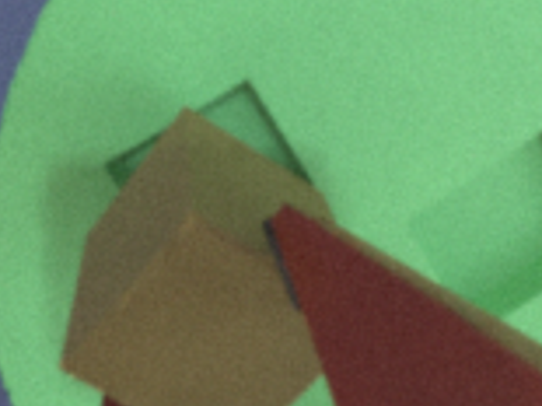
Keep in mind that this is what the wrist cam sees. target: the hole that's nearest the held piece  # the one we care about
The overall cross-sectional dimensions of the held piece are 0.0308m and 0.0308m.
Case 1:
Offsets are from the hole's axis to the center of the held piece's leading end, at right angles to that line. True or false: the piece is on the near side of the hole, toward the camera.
False
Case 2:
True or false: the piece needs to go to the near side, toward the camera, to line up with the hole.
True
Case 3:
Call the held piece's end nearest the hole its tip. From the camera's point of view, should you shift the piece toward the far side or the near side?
The near side
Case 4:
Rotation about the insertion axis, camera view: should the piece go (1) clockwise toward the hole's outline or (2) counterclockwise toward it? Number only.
1
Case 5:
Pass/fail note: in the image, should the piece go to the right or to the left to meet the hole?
To the right
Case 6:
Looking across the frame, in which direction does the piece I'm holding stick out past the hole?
To the left.
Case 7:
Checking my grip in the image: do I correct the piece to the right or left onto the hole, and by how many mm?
Right, 3.0 mm
